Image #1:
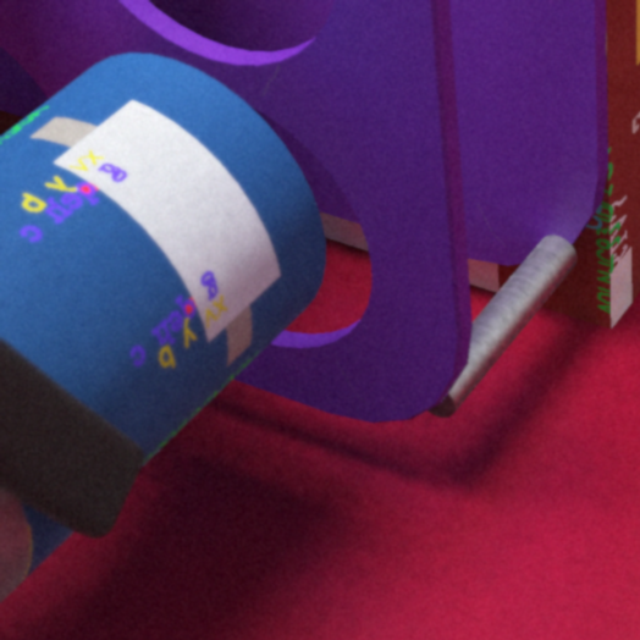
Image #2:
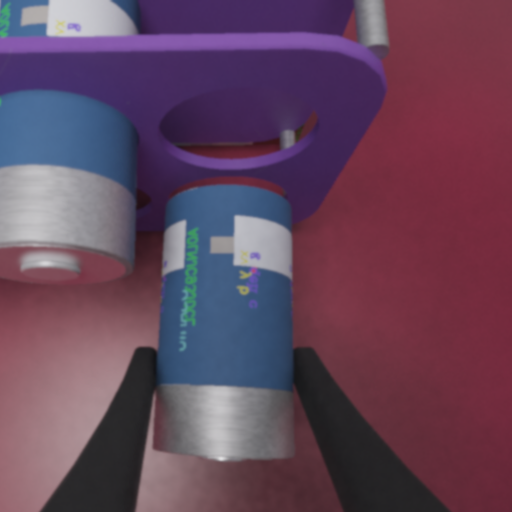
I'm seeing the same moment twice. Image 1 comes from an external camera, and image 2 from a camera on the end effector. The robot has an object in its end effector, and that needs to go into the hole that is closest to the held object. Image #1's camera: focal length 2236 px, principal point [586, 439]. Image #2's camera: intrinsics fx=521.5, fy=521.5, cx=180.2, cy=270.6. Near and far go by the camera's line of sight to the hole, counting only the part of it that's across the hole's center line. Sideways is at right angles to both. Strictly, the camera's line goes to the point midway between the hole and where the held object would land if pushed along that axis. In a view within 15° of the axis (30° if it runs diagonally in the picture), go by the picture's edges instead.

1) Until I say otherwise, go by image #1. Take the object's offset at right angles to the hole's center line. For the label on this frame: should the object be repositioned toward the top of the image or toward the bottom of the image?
Bottom

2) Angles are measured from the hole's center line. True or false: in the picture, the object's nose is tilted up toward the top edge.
False

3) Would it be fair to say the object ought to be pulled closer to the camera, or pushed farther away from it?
pushed

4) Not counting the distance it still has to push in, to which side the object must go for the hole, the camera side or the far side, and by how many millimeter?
To the far side, 5.6 mm.

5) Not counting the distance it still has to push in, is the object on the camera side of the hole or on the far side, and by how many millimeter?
On the camera side, 5.6 mm.
